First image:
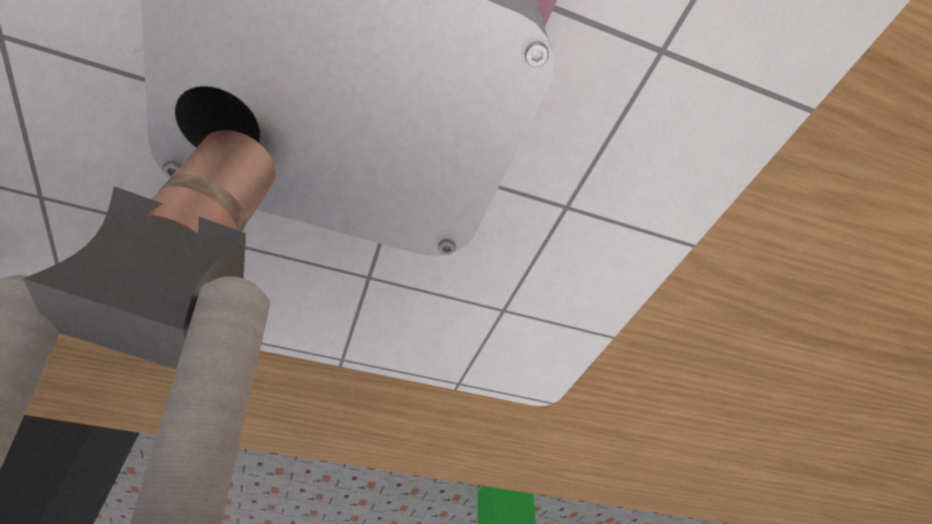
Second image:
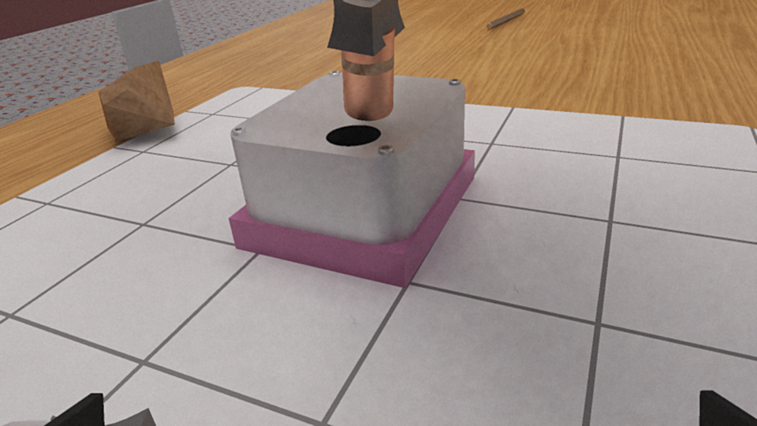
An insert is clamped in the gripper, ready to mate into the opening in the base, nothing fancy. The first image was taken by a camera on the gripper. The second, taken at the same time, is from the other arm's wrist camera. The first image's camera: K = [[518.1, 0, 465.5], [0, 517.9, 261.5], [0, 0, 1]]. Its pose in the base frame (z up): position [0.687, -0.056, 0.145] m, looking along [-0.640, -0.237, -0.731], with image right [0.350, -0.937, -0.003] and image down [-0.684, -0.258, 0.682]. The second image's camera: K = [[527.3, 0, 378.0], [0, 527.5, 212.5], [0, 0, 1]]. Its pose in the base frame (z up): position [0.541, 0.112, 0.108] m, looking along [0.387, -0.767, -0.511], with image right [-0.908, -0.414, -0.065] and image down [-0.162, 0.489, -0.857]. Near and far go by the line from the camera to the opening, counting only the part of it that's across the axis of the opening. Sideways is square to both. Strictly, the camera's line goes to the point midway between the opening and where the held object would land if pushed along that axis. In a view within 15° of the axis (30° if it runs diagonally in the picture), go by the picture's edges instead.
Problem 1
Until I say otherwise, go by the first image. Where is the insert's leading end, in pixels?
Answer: (241, 160)
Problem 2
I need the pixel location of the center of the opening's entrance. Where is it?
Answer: (218, 125)
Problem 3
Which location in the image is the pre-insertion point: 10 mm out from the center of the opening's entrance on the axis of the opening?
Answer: (200, 149)
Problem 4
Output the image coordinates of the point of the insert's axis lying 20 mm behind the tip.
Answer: (192, 224)
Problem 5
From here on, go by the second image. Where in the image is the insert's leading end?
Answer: (368, 109)
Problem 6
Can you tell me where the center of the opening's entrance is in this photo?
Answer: (353, 135)
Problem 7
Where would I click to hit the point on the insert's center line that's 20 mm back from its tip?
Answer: (367, 48)
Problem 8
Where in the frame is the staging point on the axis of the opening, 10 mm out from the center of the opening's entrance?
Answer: (350, 104)
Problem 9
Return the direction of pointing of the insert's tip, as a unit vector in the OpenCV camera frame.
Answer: [0.00, 0.76, 0.64]
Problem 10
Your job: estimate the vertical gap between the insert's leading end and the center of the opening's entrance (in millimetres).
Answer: 6.4
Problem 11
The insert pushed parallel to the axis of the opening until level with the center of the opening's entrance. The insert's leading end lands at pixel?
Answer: (370, 128)
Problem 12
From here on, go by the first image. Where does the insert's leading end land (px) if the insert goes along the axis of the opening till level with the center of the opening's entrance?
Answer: (250, 145)
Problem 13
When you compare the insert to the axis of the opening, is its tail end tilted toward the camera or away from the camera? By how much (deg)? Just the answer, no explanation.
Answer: 9 deg away
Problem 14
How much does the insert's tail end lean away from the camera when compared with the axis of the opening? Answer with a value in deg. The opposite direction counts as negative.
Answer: 9
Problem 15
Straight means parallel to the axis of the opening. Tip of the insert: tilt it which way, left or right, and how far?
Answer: 4° to the left
